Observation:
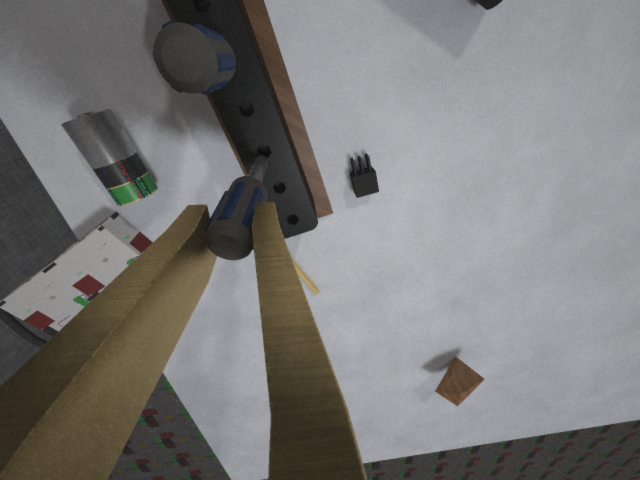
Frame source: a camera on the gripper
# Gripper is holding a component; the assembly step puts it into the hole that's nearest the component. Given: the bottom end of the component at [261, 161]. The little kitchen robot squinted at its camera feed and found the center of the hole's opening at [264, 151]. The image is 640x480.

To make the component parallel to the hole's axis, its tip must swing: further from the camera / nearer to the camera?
Further

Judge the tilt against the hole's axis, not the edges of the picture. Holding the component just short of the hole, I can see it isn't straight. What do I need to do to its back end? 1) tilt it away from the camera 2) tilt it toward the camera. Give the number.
2

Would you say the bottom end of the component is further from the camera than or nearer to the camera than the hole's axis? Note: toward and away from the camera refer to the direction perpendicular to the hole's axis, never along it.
Further

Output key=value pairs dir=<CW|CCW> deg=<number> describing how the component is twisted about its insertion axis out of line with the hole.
dir=CW deg=18

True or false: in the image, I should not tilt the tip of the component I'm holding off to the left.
False

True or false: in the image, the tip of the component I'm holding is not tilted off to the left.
True
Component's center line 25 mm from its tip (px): [253, 181]
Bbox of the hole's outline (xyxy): [257, 144, 271, 158]
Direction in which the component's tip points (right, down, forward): [0.01, -0.61, 0.79]
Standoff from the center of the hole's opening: 0.6 mm
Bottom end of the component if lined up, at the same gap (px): [264, 151]
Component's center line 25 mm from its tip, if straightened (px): [258, 176]
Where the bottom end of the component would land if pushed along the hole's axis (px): [262, 160]
